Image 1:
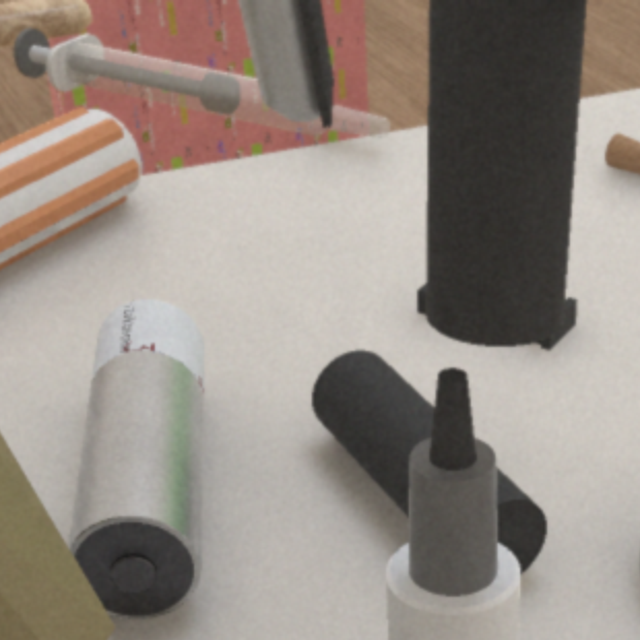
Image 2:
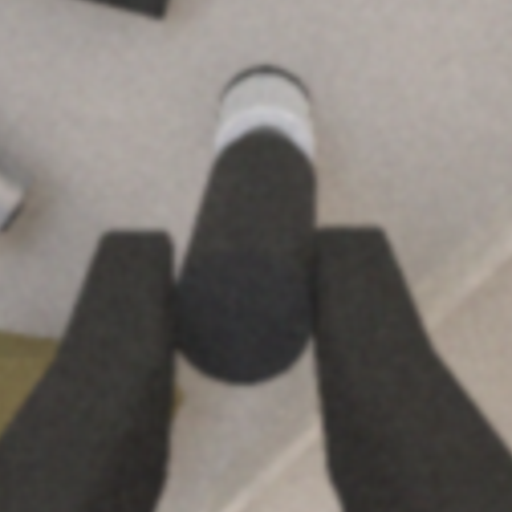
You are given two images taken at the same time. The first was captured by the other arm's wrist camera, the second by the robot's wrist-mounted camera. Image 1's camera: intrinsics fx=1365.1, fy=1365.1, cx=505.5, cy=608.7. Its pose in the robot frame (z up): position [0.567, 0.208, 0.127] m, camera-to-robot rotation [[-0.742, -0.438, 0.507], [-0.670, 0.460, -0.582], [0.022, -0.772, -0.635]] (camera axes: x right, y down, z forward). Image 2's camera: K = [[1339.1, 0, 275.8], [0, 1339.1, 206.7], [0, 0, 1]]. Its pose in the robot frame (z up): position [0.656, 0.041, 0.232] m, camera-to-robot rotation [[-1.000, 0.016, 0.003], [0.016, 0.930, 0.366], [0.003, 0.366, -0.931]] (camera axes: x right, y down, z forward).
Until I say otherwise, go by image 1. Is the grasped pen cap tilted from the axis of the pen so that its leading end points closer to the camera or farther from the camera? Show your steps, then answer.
If it were straight, the grasped pen cap would be seen about 63° from end-on
It's seen about 67° from end-on
Its back end leans 67 - 63 = 4° farther from the camera, so its leading end points closer to the camera
Final answer: closer

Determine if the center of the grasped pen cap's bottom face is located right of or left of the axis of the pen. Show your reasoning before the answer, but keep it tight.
Leading end at (494, 319), pen at (452, 375)
Gap along the axis ≈ 4.2 mm
Pushed straight on, it lands at (494, 353)
Its miss has a component of 41.4 px right
Scale that way ≈ 9.03 px/mm
Offset = 41.4 / 9.03 = 4.6 mm
Final answer: right

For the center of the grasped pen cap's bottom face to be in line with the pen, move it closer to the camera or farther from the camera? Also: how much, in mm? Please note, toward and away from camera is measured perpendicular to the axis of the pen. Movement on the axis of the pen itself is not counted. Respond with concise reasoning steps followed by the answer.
Image 1: leading end at (494, 319), pen at (452, 375)
Image 2: leading end at (262, 184), pen at (263, 217)
Let g be the gap along the axis, d the offset away from image 1's camera, and s the offset to the right in image 1
s ≈ 4.6 mm
In image 1 it looks 6.1 mm out along the axis: 0.87 g + 0.5 d - 0.01 s = 6.1
In image 2 it looks -4.7 mm out along the axis: 0.37 g - 0.66 d - 0.65 s = -4.7
Solving: g = 4.2 mm, d = 5.0 mm
Final answer: closer, 5.0 mm

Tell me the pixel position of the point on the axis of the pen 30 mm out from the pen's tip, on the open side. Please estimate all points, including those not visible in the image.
(451, 98)

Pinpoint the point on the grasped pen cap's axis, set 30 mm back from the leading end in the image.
(506, 30)

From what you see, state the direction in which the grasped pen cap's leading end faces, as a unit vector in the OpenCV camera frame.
[-0.04, 0.82, 0.57]

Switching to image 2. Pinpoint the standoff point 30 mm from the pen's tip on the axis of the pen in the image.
(262, 307)

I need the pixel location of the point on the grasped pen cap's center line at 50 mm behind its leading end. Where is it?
(241, 318)

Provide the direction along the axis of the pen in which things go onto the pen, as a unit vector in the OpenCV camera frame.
[0.00, -0.37, 0.93]

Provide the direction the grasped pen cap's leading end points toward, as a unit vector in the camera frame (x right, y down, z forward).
[0.04, -0.30, 0.95]

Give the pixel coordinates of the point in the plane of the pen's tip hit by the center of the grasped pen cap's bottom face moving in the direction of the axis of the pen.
(262, 173)
